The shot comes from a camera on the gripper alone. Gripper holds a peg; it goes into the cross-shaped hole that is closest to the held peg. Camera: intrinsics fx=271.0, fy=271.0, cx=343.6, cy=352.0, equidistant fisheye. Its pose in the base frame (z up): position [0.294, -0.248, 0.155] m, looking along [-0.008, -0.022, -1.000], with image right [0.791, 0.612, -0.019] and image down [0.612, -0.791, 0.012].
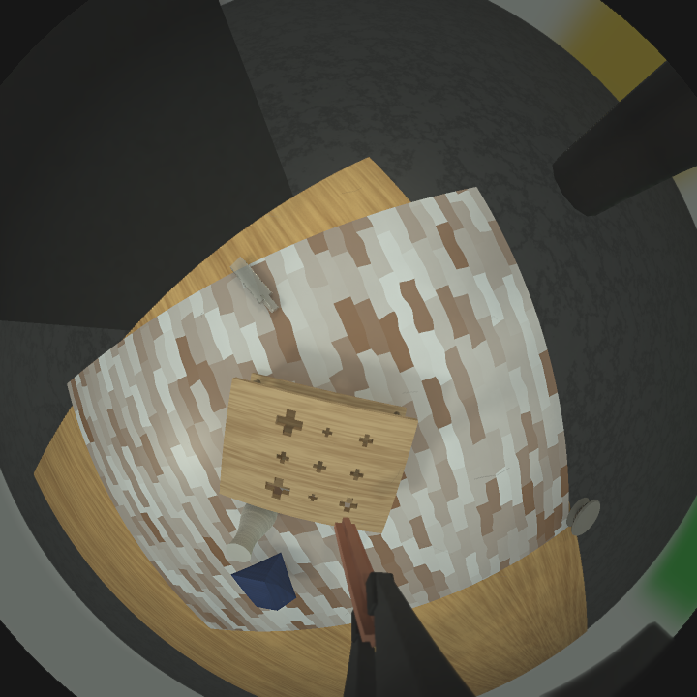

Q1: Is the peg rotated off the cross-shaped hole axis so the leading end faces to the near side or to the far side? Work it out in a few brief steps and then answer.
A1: If it were straight, the peg would be seen about 37° from end-on
It's seen about 30° from end-on
Its back end leans 37 - 30 = 7° to the near side, so its leading end points to the far side
=> Far side
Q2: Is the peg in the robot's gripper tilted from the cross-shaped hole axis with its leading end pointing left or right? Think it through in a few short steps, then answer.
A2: Leading end at (344, 525)
50 mm back along its center line: (363, 587)
If it were straight, that would be at (341, 600)
The difference has a component of 21.5 px right
At about 2.83 px/mm, that's 21.5 / 2.83 = 7.6 mm
Its back end leans asin(7.6 / 50) = 9° that way, so its leading end points left
=> Left
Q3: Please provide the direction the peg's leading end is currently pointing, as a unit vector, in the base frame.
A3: [-0.04, -0.20, -0.98]
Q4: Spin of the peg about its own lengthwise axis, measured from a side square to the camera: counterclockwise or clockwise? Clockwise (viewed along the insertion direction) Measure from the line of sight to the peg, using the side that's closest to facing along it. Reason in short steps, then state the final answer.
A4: Across its leading end, its midline runs from (334, 525) to (354, 526)
Square to the camera, that would run from (334, 528) to (354, 523)
So it's rolled about 23° clockwise
=> Clockwise
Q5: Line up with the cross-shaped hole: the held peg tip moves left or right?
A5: Right
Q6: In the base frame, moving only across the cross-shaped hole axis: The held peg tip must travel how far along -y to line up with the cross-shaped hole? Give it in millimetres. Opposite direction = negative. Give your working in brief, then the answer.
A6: Move right ≈ 1.9 mm, along [0.80, 0.60, 0.00]
Move to the far side ≈ 0.4 mm, along [0.60, -0.80, 0.00]
y: 1.9 × 0.6 + 0.4 × -0.8 = 0.8 mm
=> -0.8
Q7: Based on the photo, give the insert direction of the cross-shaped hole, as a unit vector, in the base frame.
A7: [0.00, 0.00, -1.00]
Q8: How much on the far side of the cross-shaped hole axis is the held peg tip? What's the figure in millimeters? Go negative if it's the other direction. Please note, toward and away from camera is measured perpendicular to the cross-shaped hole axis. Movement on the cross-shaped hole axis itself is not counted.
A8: -0.4
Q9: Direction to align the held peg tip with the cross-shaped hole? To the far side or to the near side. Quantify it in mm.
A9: Far side, 0.4 mm
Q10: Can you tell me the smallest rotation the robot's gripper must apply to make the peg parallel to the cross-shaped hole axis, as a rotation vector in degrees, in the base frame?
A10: [12, -2, 0]
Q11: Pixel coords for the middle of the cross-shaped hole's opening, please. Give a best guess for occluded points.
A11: (348, 504)
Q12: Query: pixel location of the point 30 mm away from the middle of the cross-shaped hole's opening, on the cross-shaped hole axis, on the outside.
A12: (348, 536)
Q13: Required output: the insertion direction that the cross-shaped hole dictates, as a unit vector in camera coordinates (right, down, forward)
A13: [0.02, -0.01, 1.00]
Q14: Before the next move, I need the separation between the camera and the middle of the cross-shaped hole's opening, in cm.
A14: 16.5 cm
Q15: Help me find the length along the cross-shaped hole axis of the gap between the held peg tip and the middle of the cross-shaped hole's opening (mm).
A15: 21.5 mm
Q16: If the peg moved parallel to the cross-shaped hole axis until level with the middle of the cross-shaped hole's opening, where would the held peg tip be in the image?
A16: (345, 504)
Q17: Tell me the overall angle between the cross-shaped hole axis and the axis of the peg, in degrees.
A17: 12 degrees
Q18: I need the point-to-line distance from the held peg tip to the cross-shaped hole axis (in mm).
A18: 1.9 mm
